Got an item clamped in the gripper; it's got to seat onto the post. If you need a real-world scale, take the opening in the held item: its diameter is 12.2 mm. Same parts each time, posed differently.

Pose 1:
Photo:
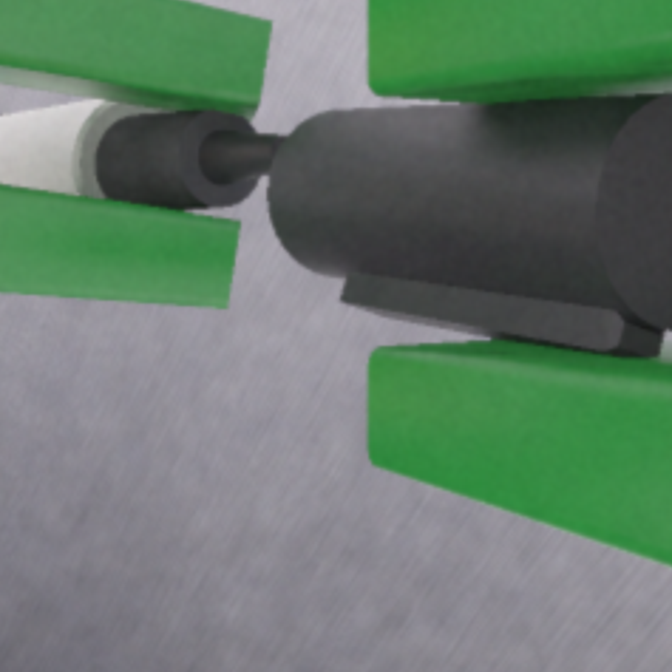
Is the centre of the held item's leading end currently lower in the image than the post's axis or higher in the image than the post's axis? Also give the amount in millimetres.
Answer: 3.9 mm lower

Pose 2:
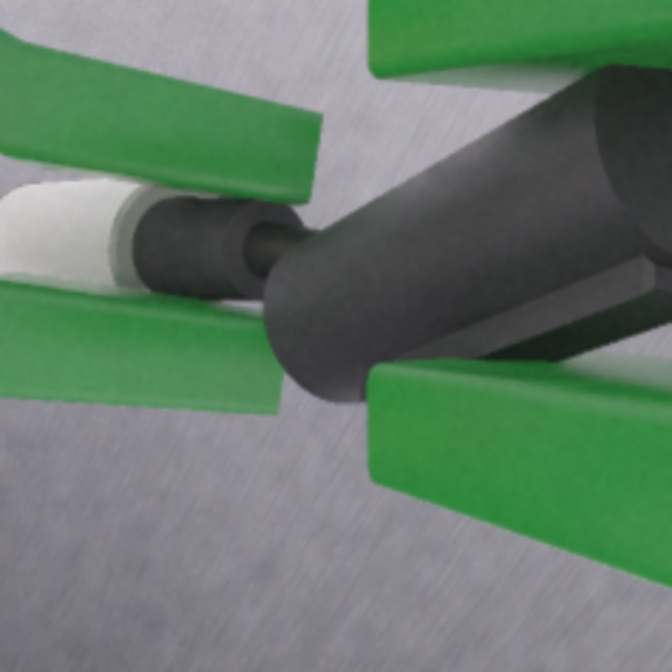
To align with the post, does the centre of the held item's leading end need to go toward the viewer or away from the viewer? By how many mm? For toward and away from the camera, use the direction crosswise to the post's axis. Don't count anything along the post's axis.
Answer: 1.4 mm away
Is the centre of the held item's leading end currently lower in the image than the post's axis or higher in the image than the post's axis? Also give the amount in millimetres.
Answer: 5.9 mm lower

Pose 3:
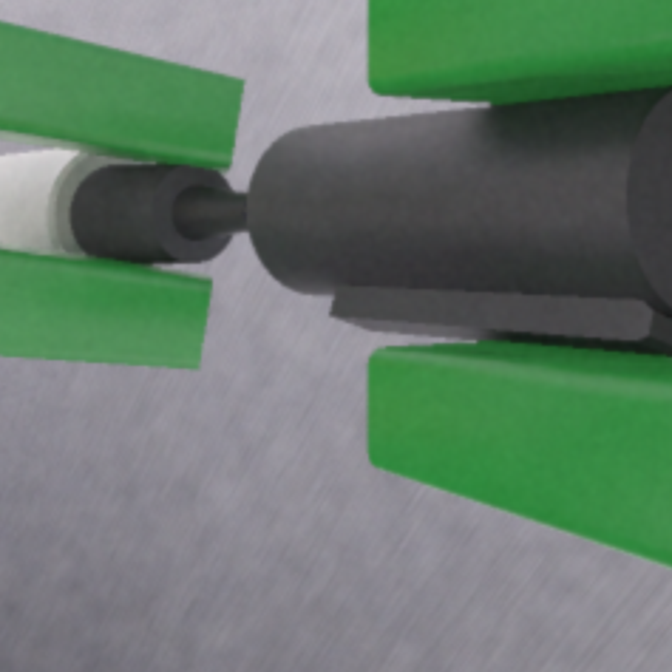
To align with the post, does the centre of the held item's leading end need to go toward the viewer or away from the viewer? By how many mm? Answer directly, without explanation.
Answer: 0.0 mm
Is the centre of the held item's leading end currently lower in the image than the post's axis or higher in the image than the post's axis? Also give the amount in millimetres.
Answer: 0.0 mm

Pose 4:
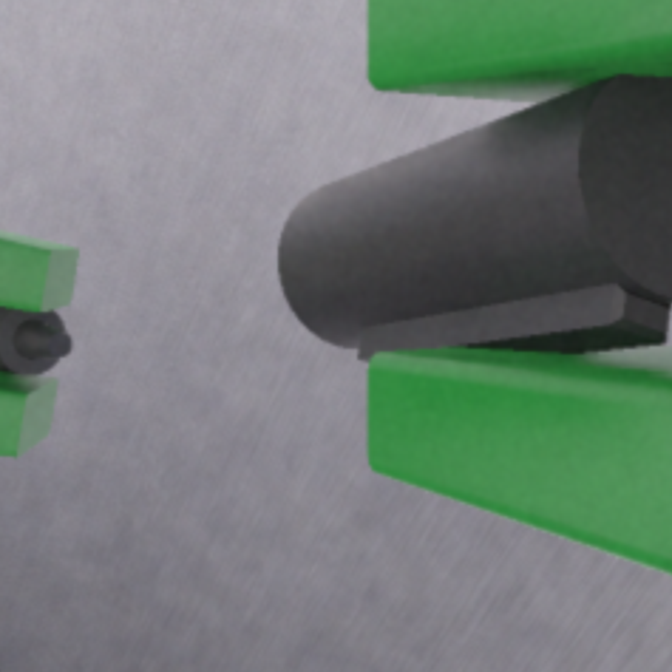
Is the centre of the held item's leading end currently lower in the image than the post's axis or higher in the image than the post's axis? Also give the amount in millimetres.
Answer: 11.5 mm higher

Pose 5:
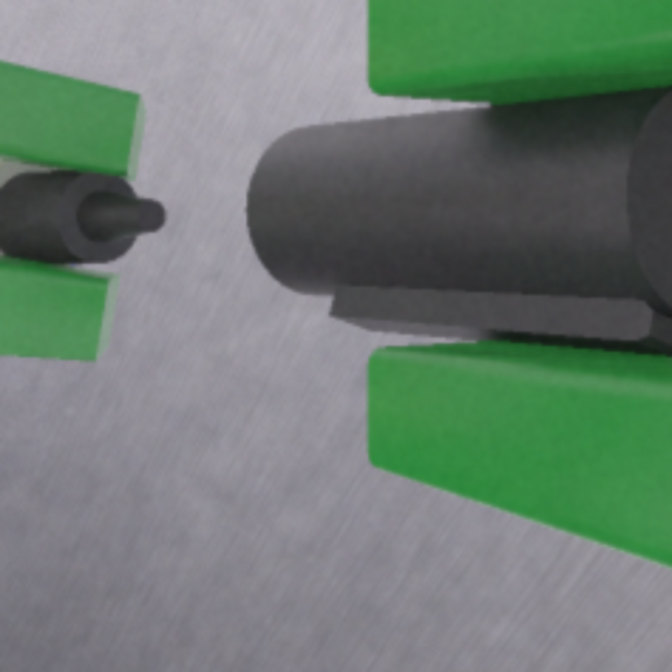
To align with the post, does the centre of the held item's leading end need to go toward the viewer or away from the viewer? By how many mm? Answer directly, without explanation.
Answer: 2.8 mm toward
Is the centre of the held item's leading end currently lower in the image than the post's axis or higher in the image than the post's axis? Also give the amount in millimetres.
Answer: 0.1 mm higher

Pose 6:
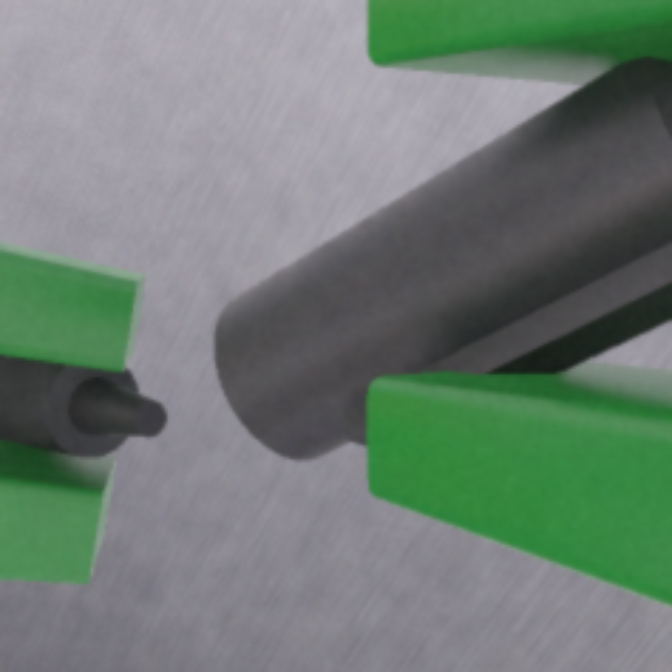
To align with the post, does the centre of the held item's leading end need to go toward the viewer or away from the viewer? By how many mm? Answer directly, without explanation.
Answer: 2.3 mm toward
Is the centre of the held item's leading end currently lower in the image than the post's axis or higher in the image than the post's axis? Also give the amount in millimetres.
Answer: 5.4 mm higher

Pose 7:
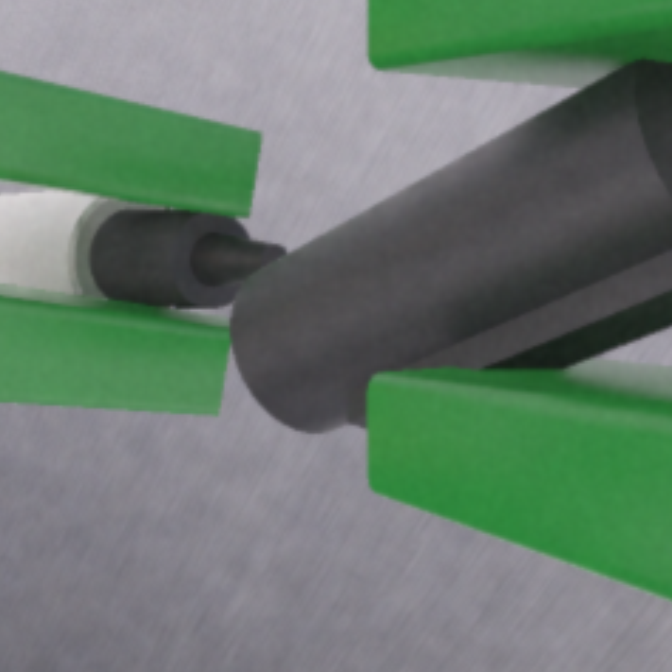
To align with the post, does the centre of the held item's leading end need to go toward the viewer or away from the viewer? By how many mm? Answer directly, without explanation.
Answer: 5.5 mm away
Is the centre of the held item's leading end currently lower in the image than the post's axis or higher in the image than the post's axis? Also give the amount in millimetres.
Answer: 7.4 mm lower

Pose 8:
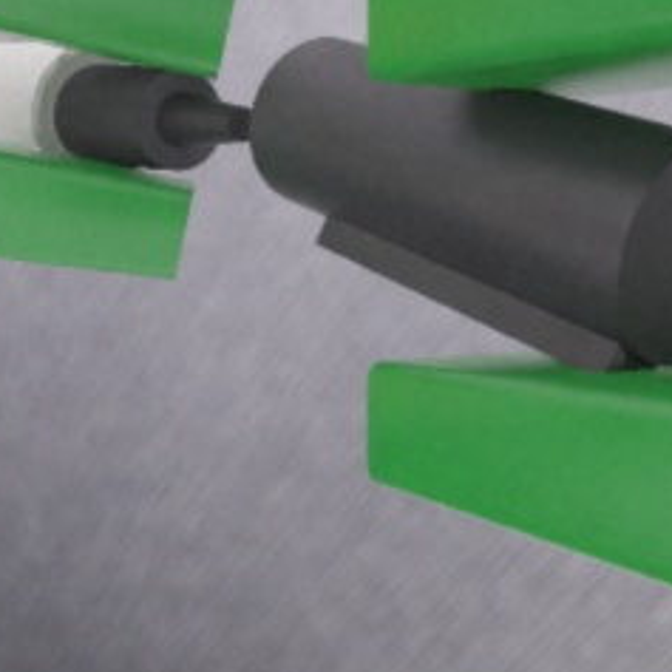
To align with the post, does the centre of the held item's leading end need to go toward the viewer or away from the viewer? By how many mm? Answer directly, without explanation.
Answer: 2.3 mm toward
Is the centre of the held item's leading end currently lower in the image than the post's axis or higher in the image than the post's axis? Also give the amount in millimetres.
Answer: 0.7 mm higher
